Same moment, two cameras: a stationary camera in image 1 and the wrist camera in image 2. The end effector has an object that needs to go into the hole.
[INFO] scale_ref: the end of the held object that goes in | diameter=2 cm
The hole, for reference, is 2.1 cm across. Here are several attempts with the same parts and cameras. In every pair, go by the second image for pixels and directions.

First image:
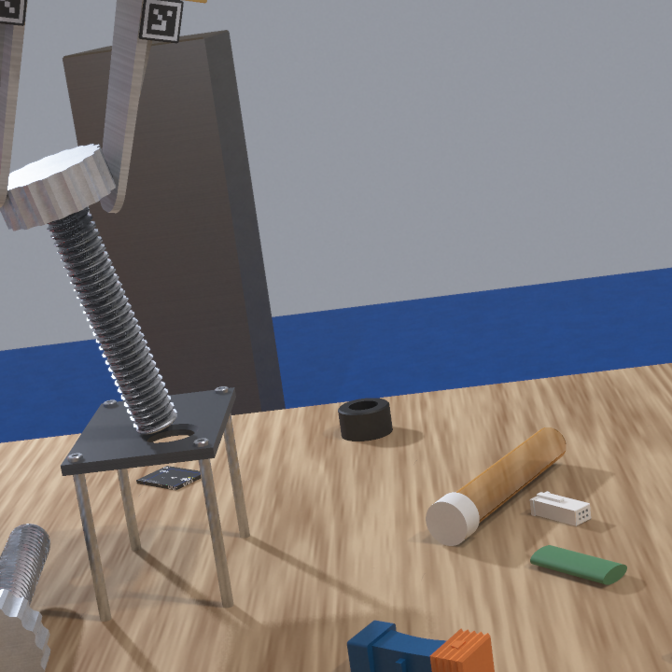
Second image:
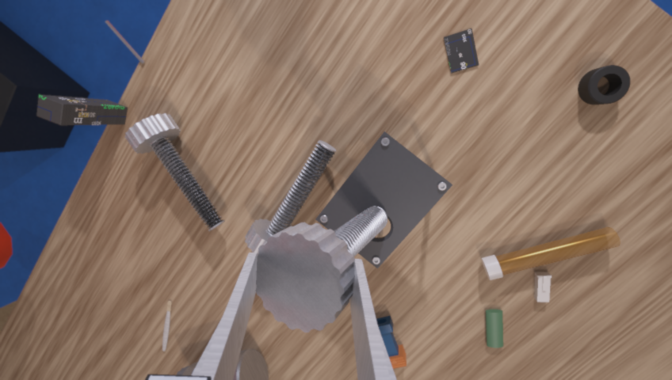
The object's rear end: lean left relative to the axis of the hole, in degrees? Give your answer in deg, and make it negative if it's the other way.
14
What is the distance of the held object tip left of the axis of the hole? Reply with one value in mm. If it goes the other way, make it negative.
2.7
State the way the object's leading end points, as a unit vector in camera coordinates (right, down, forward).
[0.41, -0.16, 0.90]

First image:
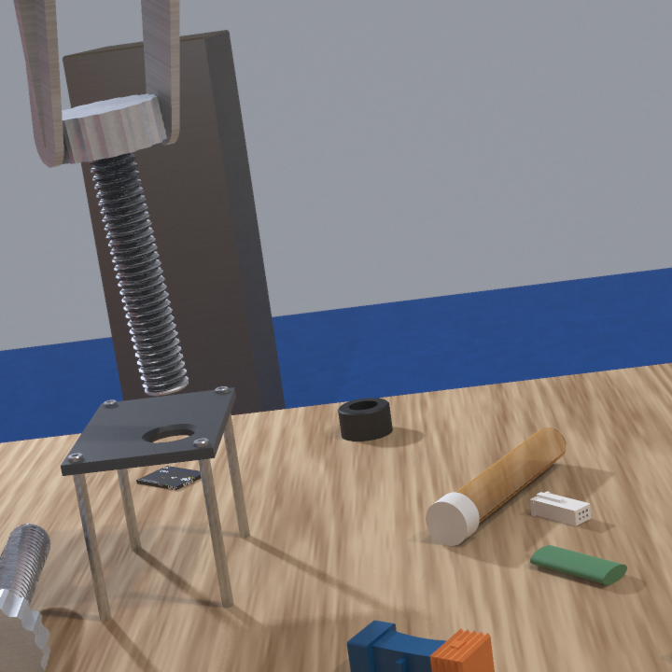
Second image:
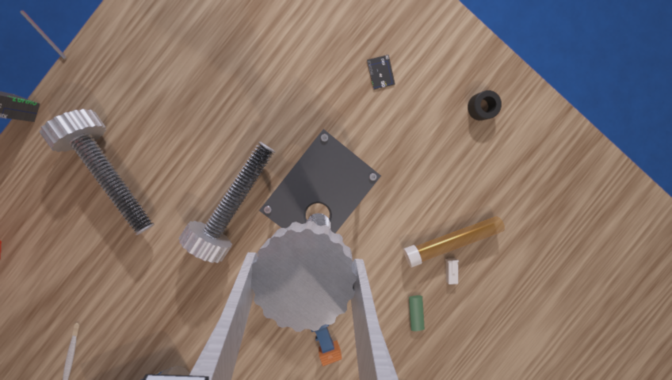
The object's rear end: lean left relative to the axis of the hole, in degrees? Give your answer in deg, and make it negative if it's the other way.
5
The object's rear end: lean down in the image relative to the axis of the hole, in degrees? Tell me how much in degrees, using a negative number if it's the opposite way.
1
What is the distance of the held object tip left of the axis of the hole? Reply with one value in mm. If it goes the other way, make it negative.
-0.1
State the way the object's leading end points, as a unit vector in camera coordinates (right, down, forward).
[0.01, -0.10, 0.99]
